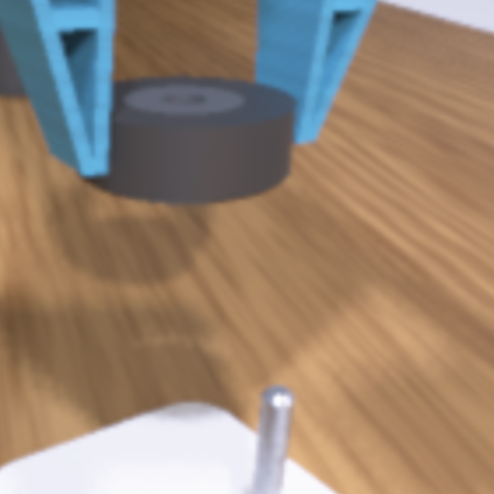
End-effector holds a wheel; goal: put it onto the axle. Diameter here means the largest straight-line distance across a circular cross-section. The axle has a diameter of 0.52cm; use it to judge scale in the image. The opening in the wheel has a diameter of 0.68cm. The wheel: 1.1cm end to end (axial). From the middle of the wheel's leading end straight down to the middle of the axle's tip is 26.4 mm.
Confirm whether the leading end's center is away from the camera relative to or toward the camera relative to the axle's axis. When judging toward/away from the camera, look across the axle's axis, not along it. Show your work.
Leading end at (182,170), axle at (279,390)
Gap along the axis ≈ 26.4 mm
Pushed straight on, it lands at (175,314)
Its miss has a component of 67.3 px away from the camera
Scale that way ≈ 2.93 px/mm
Offset = 67.3 / 2.93 = 23.0 mm
Final answer: away
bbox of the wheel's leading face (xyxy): [76, 140, 289, 206]
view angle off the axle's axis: 58°
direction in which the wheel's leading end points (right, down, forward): [0.00, 0.86, 0.52]
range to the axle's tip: 12.9 cm
